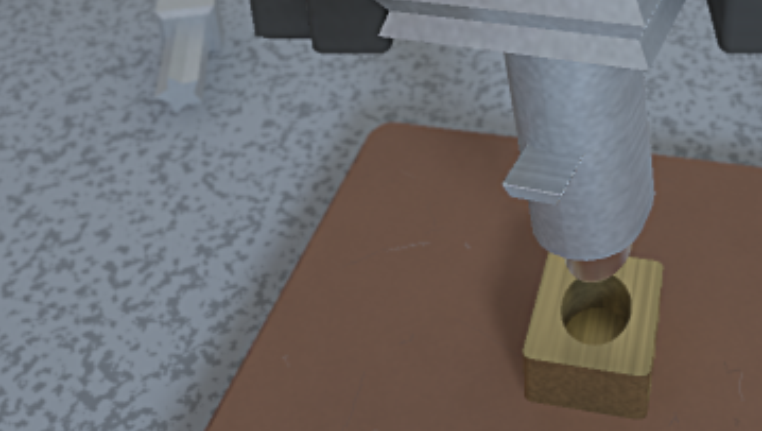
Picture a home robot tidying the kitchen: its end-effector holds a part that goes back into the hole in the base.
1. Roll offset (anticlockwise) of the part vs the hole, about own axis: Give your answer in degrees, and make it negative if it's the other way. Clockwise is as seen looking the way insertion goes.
-11
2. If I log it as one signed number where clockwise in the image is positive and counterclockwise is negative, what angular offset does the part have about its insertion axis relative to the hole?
11°
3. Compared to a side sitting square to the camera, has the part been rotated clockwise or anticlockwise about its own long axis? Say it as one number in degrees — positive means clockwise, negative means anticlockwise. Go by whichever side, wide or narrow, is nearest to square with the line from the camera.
25
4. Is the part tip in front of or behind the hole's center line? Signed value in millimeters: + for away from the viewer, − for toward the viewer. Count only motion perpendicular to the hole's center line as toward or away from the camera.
-3.1
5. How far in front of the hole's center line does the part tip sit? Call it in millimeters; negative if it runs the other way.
3.1
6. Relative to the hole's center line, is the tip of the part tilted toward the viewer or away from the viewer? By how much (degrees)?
Toward, 1 degree
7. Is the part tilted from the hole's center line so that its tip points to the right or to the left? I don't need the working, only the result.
Right
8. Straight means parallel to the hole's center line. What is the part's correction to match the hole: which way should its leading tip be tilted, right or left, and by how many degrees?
Left, 7 degrees
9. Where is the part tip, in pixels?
(599, 251)
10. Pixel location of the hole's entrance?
(596, 307)
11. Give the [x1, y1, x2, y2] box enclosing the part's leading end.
[567, 221, 630, 282]
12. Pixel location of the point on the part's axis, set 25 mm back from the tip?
(573, 46)
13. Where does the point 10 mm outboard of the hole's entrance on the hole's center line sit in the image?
(598, 240)
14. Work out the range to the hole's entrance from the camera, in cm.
11.8 cm
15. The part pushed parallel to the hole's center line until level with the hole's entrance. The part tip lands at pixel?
(597, 329)
